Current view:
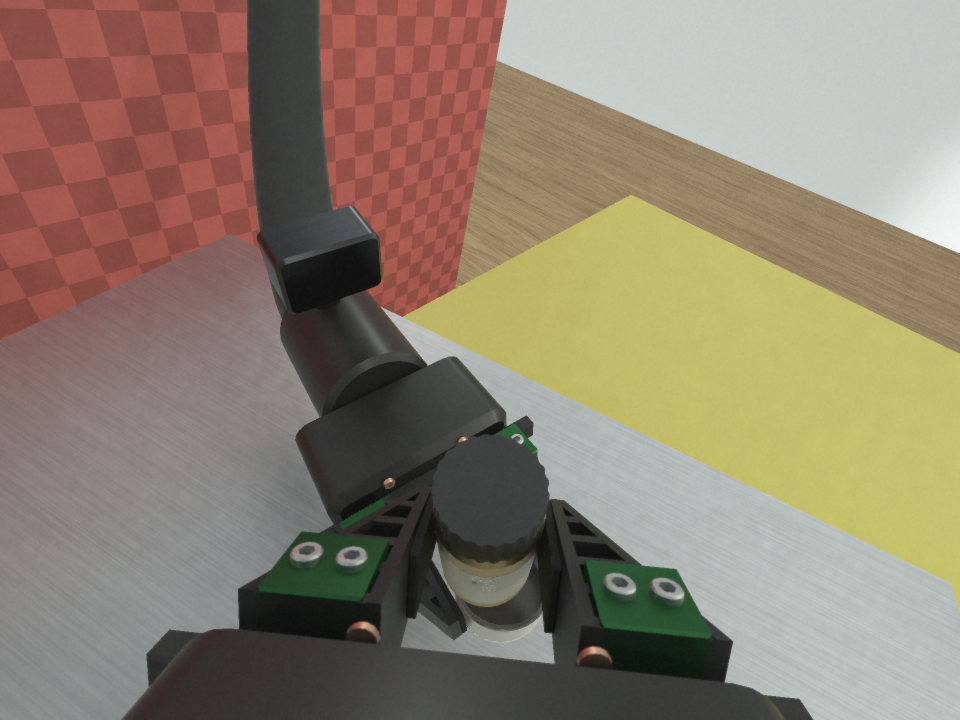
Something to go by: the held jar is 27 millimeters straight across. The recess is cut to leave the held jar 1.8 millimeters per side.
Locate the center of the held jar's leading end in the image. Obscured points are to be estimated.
[486, 559]

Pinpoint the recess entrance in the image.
[503, 572]

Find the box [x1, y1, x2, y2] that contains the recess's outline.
[457, 526, 549, 624]

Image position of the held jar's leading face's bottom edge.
[486, 600]

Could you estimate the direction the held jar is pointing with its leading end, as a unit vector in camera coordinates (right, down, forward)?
[-0.01, 0.62, 0.78]

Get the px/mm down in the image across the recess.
3.2

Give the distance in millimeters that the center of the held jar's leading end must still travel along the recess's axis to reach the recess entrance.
Hard to tell from nearly end-on: roughly 6 to 25 mm. A look from the side would help.

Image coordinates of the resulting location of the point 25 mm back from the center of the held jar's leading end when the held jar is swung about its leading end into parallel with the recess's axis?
[488, 532]

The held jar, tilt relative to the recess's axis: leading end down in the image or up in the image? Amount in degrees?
0°

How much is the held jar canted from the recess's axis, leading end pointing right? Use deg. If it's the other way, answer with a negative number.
0

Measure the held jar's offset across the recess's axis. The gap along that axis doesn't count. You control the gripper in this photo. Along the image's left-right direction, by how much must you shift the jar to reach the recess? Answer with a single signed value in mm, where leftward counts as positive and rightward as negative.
-6.0 mm

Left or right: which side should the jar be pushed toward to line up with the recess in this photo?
right
